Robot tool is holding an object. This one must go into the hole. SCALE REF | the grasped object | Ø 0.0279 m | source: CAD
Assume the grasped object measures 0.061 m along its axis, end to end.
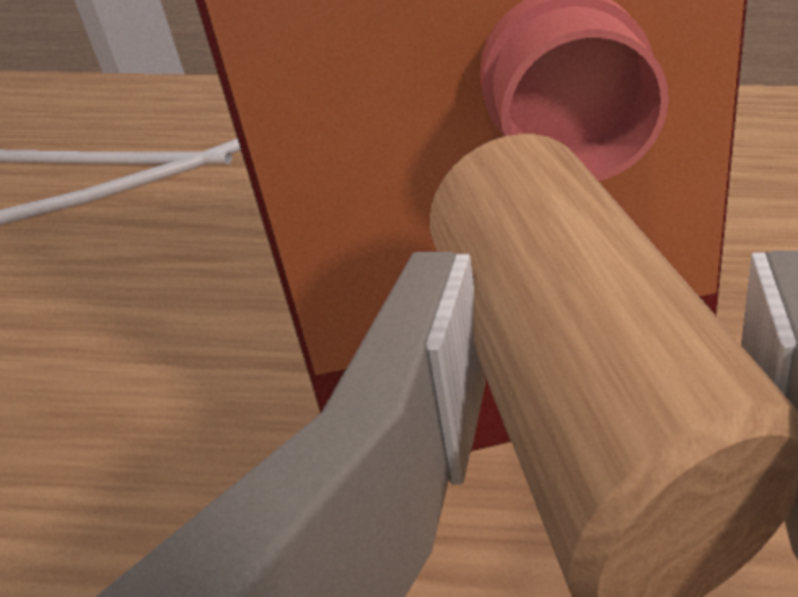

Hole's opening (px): (587, 111)
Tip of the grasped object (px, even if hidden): (508, 201)
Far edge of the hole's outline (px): (607, 171)
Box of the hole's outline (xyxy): [510, 37, 660, 177]
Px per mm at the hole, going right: 5.4

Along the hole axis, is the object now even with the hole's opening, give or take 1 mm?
No
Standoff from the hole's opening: 8.3 mm
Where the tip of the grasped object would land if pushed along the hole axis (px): (503, 176)

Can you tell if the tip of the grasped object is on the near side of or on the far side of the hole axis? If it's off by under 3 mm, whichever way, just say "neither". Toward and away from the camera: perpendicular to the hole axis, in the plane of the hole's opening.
Far side

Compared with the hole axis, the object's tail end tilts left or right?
Right

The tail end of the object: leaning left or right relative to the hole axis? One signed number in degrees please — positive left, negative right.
-10

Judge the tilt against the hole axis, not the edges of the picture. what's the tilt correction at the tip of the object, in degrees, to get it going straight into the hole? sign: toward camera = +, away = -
-3°

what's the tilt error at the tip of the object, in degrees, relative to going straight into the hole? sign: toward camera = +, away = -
+3°

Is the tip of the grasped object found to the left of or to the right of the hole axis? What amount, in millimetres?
Left, 18.7 mm

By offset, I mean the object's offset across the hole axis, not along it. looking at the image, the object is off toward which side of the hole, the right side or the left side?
the left side
